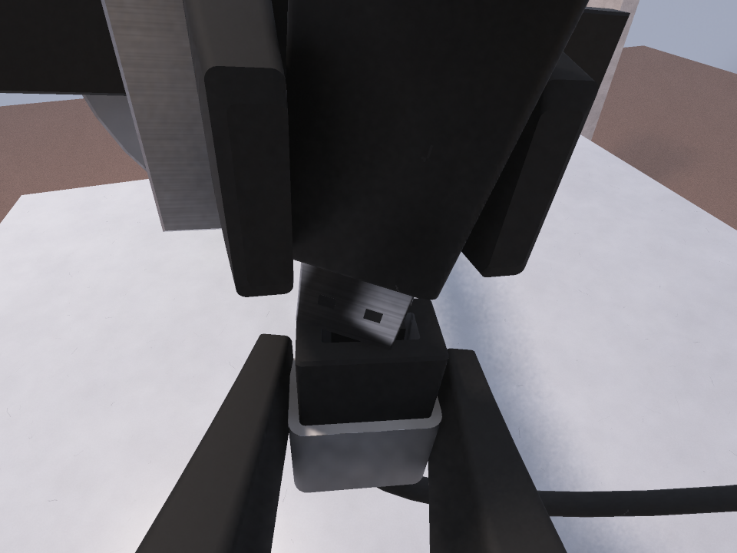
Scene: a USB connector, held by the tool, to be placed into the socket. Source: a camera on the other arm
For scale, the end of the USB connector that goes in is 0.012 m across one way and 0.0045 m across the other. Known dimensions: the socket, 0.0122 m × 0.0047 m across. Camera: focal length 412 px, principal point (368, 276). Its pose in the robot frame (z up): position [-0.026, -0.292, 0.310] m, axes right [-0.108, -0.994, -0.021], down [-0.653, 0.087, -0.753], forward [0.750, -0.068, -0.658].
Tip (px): (347, 322)
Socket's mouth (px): (369, 326)
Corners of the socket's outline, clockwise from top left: (320, 314), (413, 312), (420, 339), (321, 343)
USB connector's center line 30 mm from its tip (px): (411, 77)
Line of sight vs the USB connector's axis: 35°
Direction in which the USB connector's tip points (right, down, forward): [-0.18, 0.64, 0.74]
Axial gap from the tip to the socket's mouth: 1.2 mm
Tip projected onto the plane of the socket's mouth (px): (347, 328)
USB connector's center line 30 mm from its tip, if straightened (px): (362, 48)
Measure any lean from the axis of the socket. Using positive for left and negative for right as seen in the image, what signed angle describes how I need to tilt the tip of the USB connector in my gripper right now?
-7°
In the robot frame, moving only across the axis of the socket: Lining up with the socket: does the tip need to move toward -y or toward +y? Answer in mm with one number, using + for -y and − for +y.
2.8
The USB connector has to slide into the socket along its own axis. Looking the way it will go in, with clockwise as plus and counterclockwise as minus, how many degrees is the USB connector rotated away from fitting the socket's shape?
+19°
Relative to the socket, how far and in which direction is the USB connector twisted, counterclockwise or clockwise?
It's twisted 19° clockwise.
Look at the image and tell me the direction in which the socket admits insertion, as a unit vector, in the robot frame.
[-0.01, 0.09, -1.00]
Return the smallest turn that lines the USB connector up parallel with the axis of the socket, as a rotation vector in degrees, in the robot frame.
[-6, 10, 1]
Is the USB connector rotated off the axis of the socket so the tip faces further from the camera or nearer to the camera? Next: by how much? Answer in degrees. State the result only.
Further, 9°
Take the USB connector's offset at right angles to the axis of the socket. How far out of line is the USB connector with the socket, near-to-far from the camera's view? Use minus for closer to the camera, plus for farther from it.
-0.6 mm
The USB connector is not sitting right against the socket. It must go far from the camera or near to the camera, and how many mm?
Far from the camera, by 0.6 mm.
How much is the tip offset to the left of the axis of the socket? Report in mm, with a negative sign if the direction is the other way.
2.8
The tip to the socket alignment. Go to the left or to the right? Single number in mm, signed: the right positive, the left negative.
2.8
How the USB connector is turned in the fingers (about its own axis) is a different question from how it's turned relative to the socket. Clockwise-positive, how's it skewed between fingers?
+25°
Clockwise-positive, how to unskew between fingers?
-25°
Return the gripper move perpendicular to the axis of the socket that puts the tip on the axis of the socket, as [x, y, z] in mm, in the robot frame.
[0.2, -2.8, -0.3]
